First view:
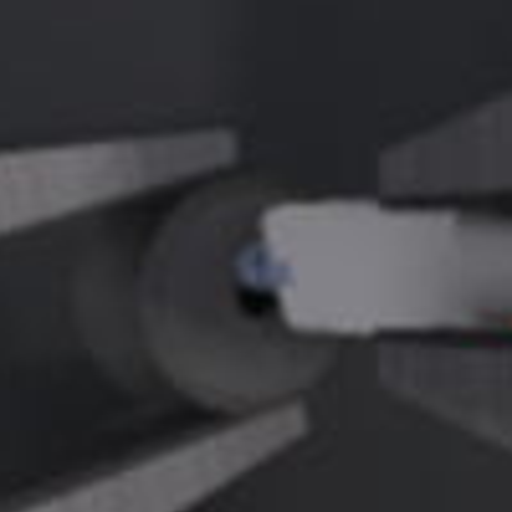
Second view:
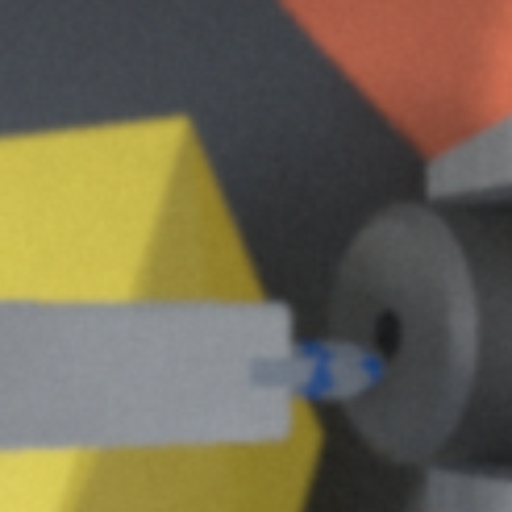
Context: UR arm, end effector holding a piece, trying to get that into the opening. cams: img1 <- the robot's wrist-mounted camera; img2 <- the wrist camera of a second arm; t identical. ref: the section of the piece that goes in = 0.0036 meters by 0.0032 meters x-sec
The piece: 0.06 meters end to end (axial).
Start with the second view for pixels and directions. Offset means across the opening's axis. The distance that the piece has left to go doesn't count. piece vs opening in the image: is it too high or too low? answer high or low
low
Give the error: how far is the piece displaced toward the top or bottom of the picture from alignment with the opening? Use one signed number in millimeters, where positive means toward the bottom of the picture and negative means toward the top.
+2.5 mm
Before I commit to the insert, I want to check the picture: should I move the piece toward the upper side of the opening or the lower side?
Move it toward the upper side in the picture.
